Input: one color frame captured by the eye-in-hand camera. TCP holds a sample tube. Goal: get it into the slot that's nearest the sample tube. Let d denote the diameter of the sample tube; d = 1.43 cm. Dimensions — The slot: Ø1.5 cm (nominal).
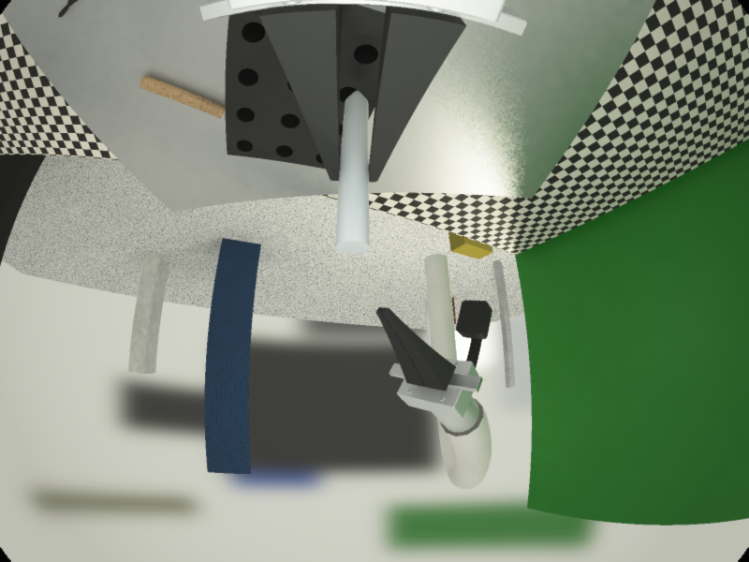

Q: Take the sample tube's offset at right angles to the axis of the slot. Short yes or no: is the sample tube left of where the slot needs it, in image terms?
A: No
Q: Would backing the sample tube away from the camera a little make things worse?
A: No
